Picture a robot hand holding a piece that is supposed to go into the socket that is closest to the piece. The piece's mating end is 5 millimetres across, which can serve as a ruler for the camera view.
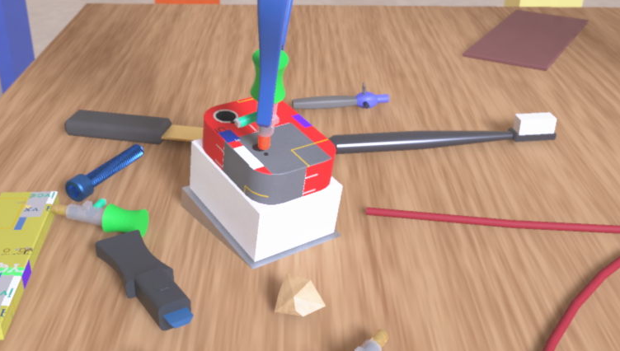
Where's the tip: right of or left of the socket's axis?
right
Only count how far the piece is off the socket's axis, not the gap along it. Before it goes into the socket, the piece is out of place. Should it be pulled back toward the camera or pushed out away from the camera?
Pushed out
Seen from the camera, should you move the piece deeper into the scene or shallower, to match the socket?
Deeper
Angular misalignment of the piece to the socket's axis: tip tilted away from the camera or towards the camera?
away
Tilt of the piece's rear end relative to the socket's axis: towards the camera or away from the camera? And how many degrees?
11° towards
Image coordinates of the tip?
(263, 145)
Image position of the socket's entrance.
(258, 147)
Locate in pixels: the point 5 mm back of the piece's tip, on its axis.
(264, 137)
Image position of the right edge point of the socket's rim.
(265, 148)
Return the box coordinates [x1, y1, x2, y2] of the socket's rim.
[252, 143, 265, 151]
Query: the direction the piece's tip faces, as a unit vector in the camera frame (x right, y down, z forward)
[-0.07, 0.67, 0.74]
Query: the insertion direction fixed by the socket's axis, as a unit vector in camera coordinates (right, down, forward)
[-0.10, 0.79, 0.60]
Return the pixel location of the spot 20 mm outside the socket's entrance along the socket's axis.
(262, 107)
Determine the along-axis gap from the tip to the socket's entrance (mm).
3.3
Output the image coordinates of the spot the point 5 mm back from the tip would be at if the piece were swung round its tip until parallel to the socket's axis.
(264, 136)
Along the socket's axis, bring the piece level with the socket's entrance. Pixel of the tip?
(263, 152)
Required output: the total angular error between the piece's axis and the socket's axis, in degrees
11
